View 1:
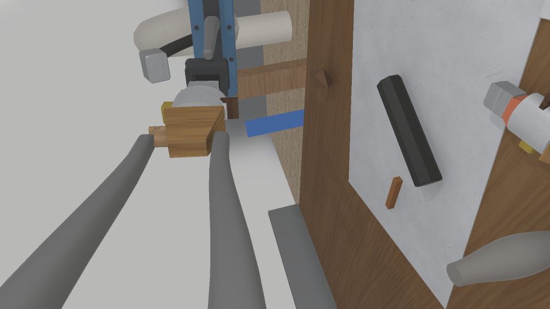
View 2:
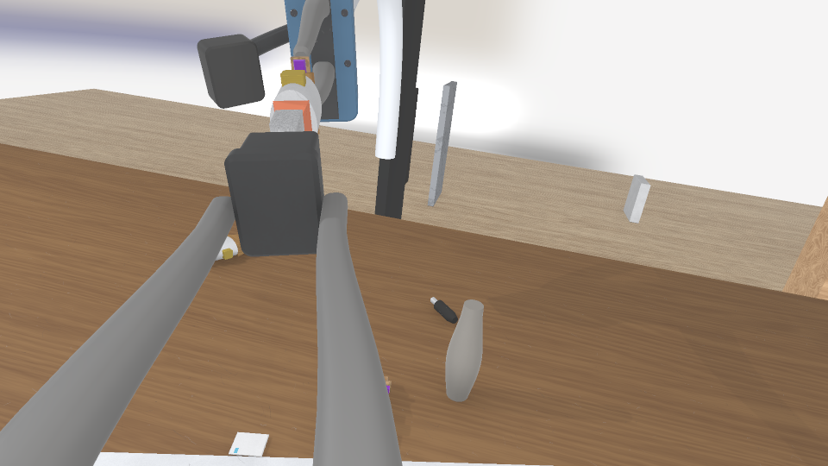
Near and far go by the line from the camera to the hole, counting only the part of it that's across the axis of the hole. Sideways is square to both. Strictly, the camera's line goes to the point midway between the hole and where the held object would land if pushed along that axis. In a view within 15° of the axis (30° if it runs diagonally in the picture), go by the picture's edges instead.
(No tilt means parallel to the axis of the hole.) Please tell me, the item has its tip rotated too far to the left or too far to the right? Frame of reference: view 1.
Too far to the right.

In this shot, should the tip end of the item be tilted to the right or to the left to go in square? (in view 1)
It should be tilted to the left.

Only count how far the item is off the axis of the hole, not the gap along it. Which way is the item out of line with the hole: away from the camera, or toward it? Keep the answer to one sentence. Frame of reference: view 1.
It is out of line toward the camera.

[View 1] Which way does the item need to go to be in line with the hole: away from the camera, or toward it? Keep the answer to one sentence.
It needs to go away from the camera.

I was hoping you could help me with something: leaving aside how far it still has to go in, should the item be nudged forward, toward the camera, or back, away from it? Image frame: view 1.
back
